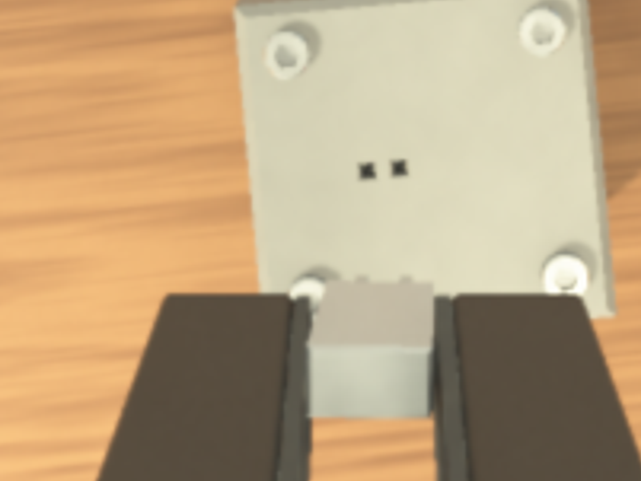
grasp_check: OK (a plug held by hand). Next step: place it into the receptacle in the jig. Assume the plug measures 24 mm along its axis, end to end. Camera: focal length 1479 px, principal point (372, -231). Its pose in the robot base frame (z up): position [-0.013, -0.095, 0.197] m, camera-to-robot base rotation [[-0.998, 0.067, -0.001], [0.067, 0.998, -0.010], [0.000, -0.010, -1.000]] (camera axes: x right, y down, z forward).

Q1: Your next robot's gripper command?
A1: Swing the plug's rear end 3° to the right and 4° toward the bottom of the picture, pivoting on its tip. Roll it 5° anticlockwise, as seen from its rear end. Move the plug 2.6 mm toward the bottom of the picture. Then slide it straight in.

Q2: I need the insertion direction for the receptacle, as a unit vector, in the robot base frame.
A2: [0.00, 0.00, -1.00]

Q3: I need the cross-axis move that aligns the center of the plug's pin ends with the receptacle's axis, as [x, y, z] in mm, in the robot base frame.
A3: [-0.1, 2.6, 0.0]

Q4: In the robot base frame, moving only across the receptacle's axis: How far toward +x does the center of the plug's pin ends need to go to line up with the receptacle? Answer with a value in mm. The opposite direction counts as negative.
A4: -0.1

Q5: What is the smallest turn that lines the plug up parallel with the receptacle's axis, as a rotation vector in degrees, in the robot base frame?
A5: [-4, -2, 0]

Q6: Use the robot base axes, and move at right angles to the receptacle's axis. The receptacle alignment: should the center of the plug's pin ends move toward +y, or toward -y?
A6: +y
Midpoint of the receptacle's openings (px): (383, 169)
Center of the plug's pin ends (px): (384, 282)
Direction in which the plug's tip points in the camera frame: [0.05, 0.08, 1.00]
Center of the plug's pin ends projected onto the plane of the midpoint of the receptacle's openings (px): (381, 146)
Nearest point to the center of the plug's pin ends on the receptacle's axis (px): (387, 315)
